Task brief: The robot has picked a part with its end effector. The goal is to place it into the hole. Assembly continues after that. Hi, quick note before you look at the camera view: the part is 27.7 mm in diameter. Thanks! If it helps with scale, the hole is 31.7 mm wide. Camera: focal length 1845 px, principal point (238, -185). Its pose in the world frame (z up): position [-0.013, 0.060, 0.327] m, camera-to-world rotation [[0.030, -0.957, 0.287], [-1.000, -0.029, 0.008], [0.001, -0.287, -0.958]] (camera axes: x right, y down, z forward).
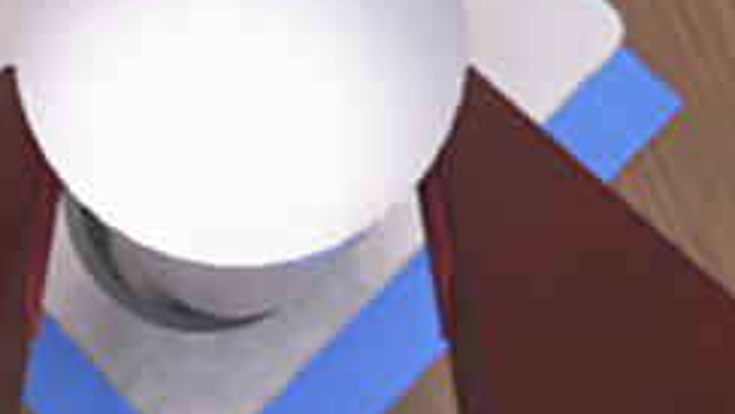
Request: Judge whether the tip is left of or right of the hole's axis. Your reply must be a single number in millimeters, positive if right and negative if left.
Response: 4
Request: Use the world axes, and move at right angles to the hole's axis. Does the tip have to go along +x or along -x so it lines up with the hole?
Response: +x
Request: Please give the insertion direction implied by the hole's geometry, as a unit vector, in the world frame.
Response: [0.00, 0.00, -1.00]
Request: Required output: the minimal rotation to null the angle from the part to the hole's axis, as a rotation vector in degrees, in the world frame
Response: [0, 0, 0]
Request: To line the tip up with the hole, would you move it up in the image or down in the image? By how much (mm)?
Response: Up, 2 mm
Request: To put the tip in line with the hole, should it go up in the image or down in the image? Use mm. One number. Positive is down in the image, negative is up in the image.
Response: -2
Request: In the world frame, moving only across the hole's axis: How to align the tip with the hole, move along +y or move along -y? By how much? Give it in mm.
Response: +y, 4 mm
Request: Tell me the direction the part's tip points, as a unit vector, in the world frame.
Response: [0.00, 0.00, -1.00]
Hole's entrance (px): (203, 186)
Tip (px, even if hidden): (236, 203)
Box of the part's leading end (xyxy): [138, 105, 334, 305]
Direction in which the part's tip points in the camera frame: [0.00, 0.29, 0.96]
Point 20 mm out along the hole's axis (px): (200, 170)
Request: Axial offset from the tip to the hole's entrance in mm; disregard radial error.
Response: Hard to tell when looking along the axis: probably 0 to 14 mm. A side view would settle it.
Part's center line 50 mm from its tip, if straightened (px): (236, 161)
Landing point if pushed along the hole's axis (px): (236, 203)
